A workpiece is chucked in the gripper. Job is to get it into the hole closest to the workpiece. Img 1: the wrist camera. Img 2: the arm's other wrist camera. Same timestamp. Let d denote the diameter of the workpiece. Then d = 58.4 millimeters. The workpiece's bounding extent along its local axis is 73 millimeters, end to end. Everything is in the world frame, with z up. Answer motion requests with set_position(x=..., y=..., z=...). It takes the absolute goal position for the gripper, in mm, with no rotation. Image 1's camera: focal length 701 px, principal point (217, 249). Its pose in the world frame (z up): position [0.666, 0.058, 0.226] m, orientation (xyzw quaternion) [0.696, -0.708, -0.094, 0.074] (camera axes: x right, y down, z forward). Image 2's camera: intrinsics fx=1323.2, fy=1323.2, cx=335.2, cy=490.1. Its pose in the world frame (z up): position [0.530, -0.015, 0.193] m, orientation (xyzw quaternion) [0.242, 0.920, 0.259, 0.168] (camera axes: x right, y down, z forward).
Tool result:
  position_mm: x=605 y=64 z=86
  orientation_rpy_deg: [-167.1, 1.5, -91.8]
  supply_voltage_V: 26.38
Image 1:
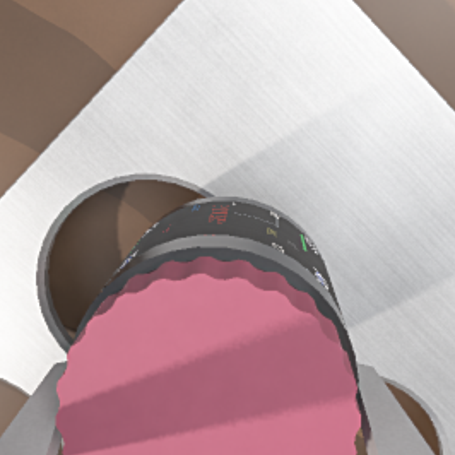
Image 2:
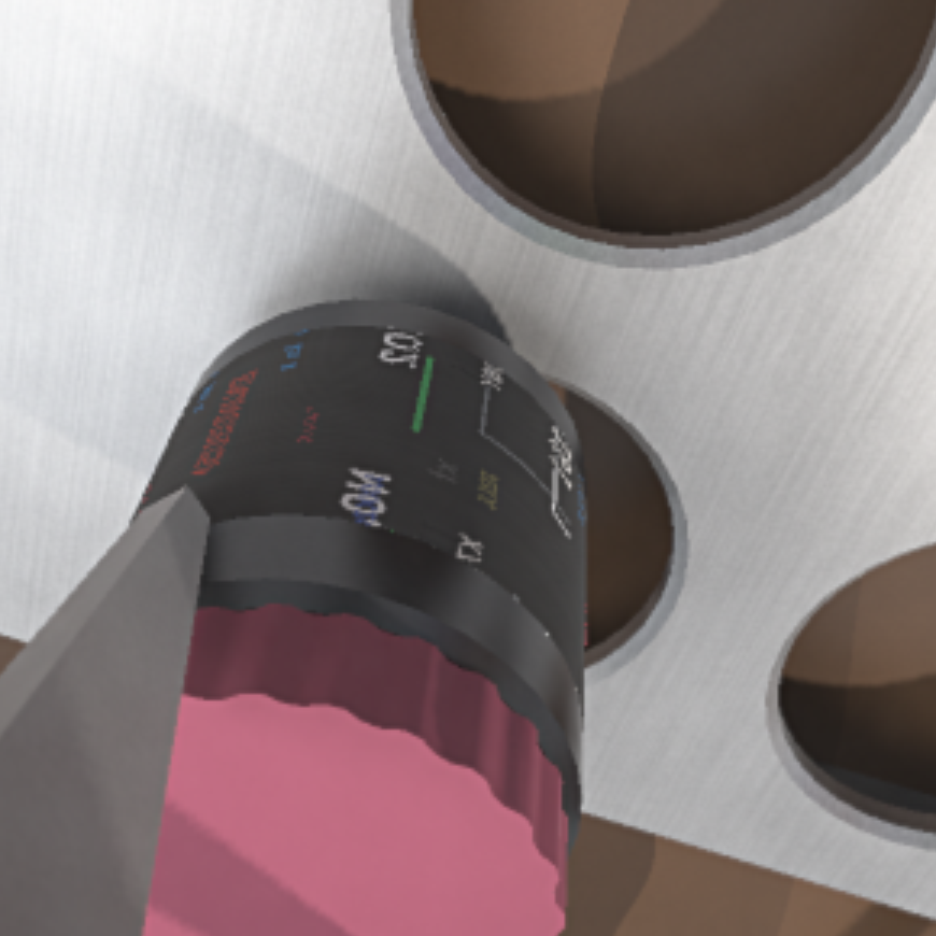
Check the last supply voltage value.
26.38 V

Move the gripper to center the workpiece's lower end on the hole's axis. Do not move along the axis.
set_position(x=605, y=87, z=86)
